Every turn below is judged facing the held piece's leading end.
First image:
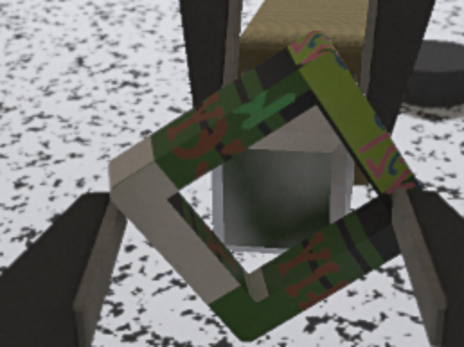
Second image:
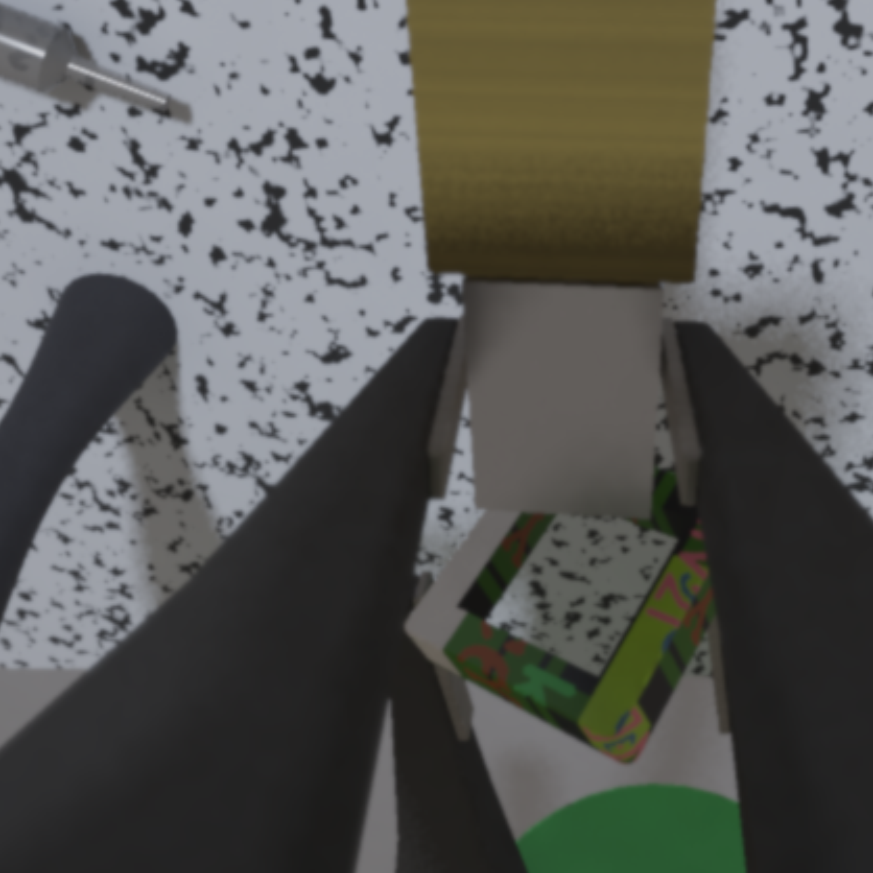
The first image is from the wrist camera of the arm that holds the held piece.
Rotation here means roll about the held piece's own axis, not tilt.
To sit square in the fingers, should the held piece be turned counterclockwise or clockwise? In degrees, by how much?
31° counterclockwise
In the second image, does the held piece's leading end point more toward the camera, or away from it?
Toward
